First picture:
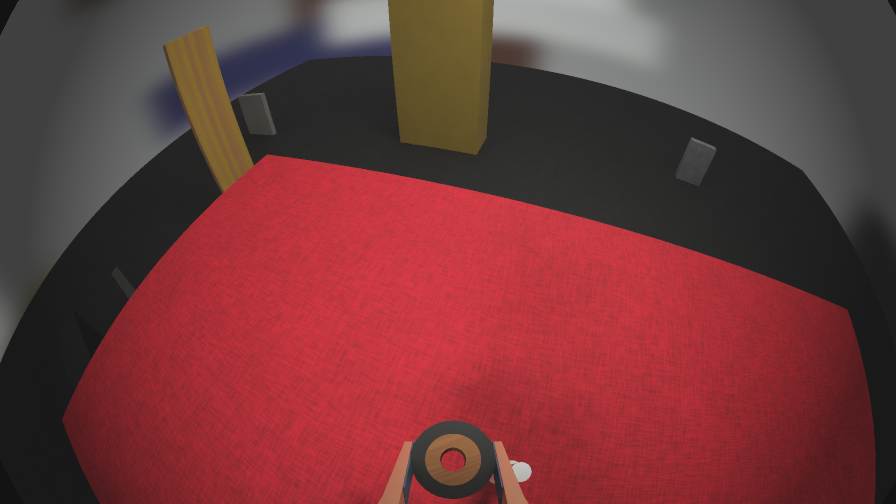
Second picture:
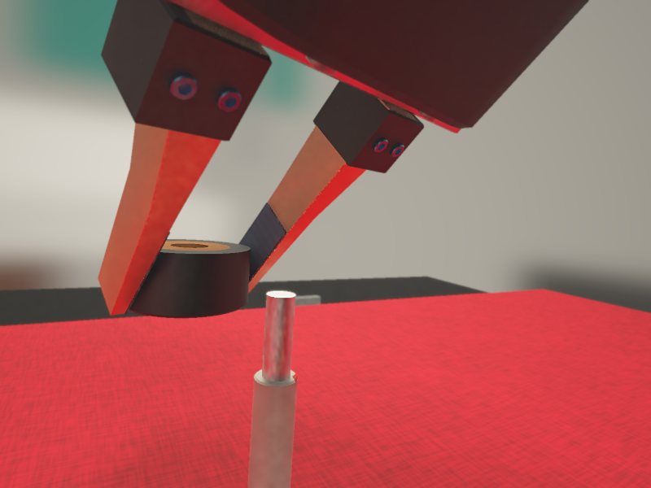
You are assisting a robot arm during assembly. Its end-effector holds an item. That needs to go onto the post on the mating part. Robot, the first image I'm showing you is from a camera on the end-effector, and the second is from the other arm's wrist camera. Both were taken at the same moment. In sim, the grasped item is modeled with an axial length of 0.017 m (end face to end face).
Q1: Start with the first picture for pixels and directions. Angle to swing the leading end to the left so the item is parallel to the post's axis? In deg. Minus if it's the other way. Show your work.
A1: Leading end at (453, 461)
10 mm back along its center line: (453, 460)
If it were straight, that would be at (453, 460)
The difference has a component of 0.0 px to the right
At about 2.34 px/mm, that's 0.0 / 2.34 = 0.0 mm
Its tail end leans asin(0.0 / 10) = 0° that way
So: 0

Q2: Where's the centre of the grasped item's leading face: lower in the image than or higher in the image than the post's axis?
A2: Higher

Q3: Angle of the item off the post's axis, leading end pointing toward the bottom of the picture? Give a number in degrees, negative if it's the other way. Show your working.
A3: Leading end at (453, 461)
10 mm back along its center line: (453, 460)
If it were straight, that would be at (453, 460)
The difference has a component of 0.0 px toward the bottom of the picture
At about 2.16 px/mm, that's 0.0 / 2.16 = 0.0 mm
Its tail end leans asin(0.0 / 10) = 0° that way
So: 0

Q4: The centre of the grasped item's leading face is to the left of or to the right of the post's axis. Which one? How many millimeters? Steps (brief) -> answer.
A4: Leading end at (453, 461), post at (520, 472)
Gap along the axis ≈ 0.2 mm
Pushed straight on, it lands at (453, 461)
Its miss has a component of 67.8 px to the left
Scale that way ≈ 2.18 px/mm
Offset = 67.8 / 2.18 = 31.1 mm
So: 31.1 mm left
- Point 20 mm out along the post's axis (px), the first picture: (530, 470)
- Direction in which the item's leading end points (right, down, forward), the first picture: [0.00, 0.67, 0.74]
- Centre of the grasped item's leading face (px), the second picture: (187, 301)
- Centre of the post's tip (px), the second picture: (281, 294)
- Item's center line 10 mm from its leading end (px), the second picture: (188, 268)
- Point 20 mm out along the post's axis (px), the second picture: (284, 236)
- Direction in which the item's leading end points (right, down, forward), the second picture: [-0.07, 0.99, 0.10]
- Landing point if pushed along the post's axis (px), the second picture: (187, 302)

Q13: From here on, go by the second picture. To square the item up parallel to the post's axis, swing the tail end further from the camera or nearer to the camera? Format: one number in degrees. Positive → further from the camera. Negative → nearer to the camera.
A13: 0
